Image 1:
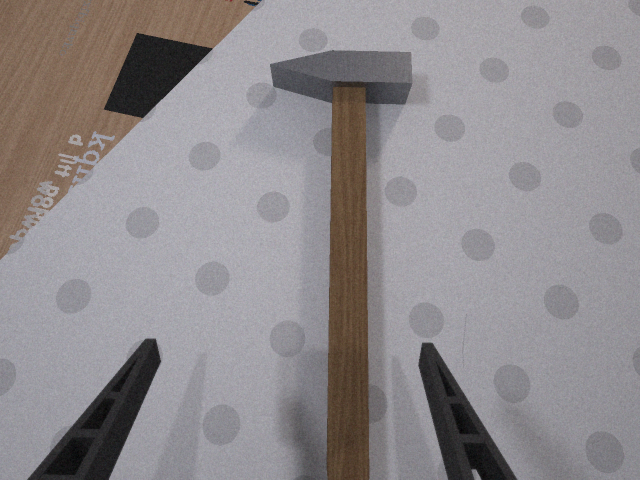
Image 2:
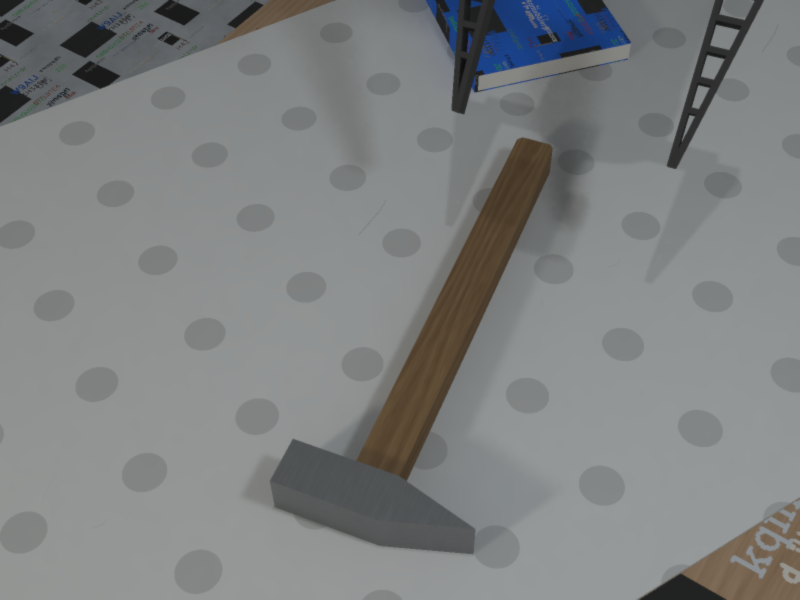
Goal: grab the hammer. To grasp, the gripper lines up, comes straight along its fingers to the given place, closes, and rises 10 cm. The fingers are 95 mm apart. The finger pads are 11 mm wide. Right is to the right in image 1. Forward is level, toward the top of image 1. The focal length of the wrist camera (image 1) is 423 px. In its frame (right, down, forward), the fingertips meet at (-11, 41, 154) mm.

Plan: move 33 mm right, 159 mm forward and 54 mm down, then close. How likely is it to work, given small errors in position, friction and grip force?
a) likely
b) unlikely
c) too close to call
b

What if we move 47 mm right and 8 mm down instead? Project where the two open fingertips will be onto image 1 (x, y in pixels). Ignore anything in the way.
(288, 350) and (536, 354)

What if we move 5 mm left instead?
(145, 350) and (407, 354)

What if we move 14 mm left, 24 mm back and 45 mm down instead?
(157, 407) and (369, 410)

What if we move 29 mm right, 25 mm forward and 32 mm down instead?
(253, 295) and (463, 298)

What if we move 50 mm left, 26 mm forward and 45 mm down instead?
(93, 296) and (291, 299)

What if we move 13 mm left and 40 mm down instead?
(161, 352) and (370, 355)

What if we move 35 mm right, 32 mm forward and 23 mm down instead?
(265, 277) and (483, 280)
